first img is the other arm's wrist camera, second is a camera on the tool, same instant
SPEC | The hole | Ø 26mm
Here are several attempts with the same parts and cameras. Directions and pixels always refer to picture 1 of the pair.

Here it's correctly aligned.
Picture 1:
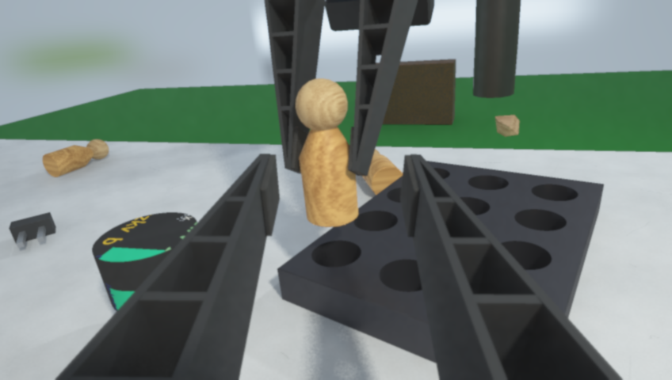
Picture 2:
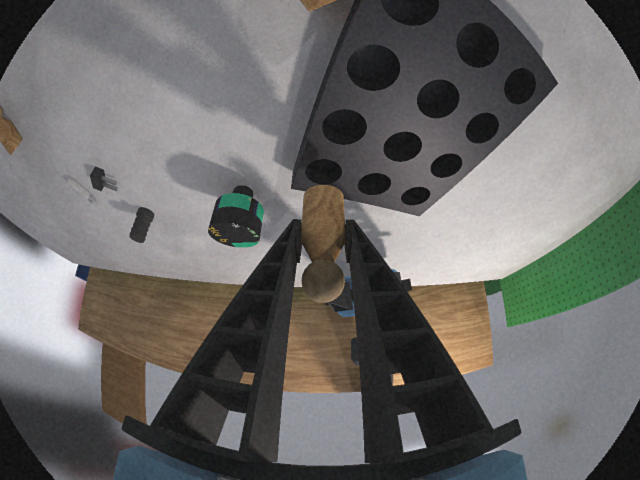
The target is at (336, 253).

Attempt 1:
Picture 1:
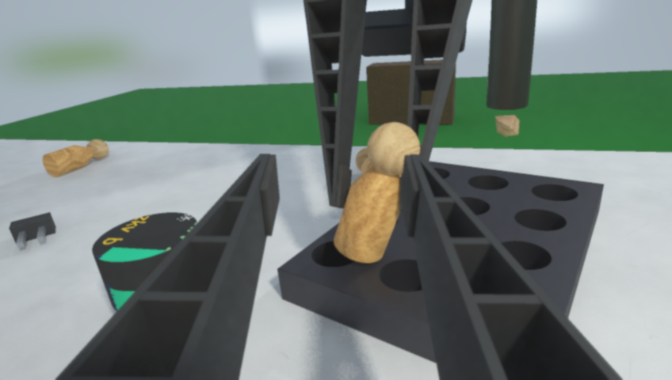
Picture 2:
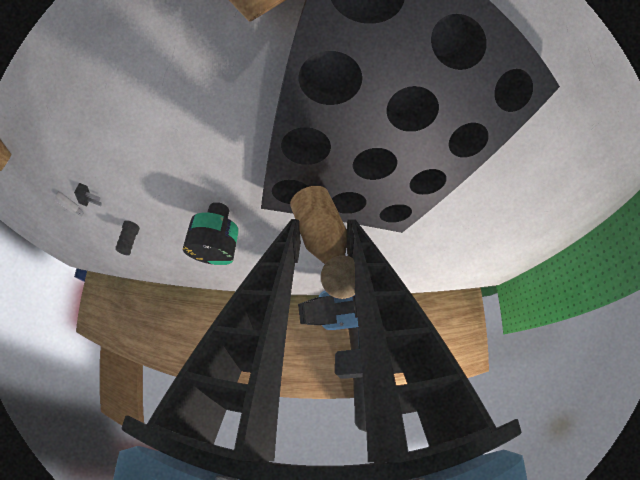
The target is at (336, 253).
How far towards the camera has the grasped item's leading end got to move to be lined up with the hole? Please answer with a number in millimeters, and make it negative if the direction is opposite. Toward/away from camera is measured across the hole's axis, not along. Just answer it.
-4.4
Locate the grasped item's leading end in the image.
(358, 246)
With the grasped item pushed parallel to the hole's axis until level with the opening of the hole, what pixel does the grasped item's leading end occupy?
(359, 255)

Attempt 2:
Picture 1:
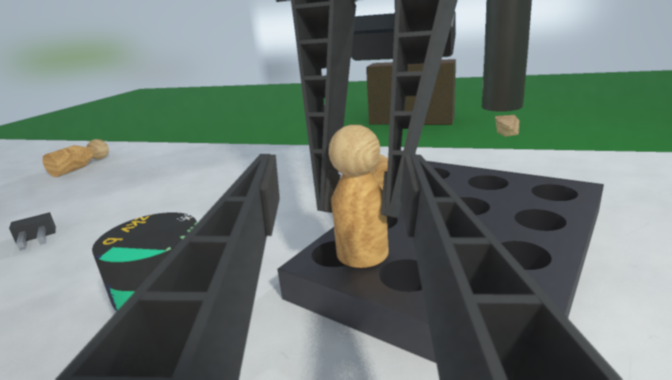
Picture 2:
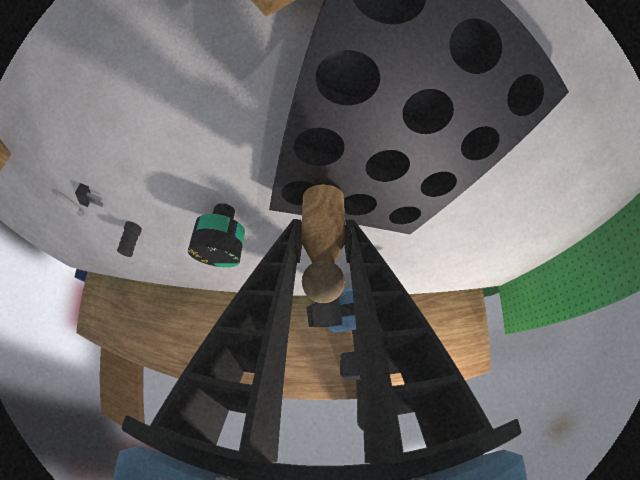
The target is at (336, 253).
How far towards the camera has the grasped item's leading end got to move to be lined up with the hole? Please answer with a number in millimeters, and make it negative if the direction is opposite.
-4.8
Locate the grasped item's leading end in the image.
(362, 253)
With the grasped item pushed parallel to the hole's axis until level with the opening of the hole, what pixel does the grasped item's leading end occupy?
(362, 256)

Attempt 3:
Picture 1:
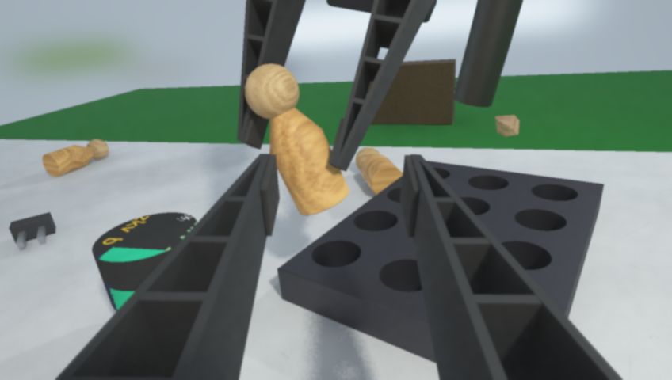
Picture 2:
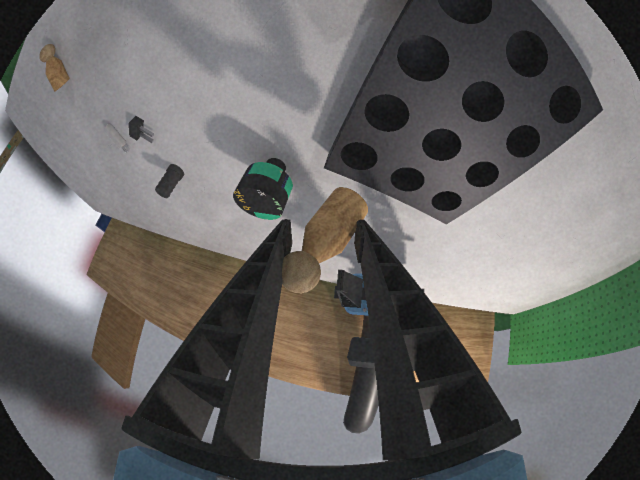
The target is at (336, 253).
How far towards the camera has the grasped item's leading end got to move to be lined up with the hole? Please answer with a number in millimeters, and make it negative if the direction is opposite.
-8.6
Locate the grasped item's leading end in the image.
(324, 202)
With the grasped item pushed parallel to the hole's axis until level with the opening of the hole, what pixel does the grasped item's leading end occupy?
(331, 262)

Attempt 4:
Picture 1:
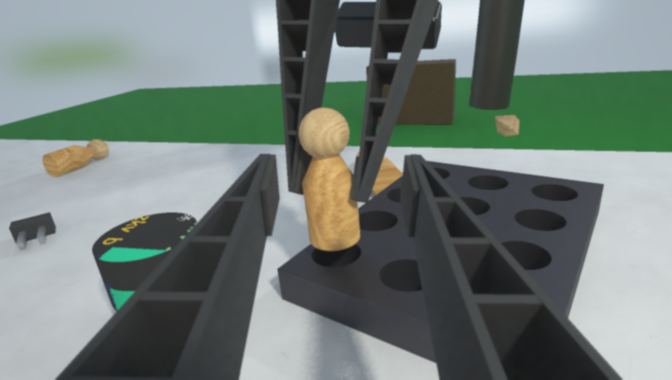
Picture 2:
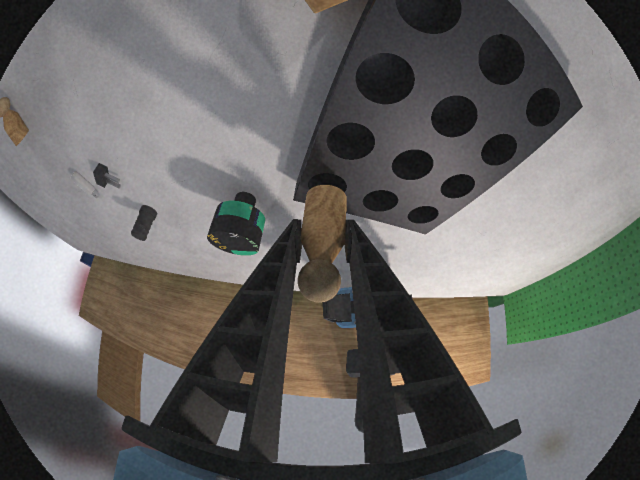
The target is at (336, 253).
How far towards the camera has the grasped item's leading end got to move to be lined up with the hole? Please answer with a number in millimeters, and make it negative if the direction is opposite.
0.0
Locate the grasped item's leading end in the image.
(334, 237)
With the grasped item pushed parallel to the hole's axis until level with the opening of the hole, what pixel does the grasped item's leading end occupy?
(336, 253)
